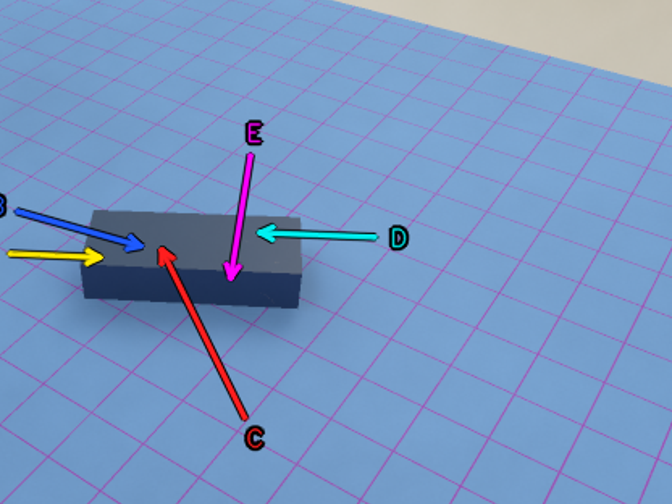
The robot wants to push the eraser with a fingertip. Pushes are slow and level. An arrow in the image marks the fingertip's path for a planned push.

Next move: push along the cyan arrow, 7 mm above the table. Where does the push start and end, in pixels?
From (375, 237) to (260, 232)

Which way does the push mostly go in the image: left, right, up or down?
left

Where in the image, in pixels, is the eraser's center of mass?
(192, 257)

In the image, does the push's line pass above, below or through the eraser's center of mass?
Above it

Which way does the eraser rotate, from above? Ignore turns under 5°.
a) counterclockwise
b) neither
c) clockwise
a
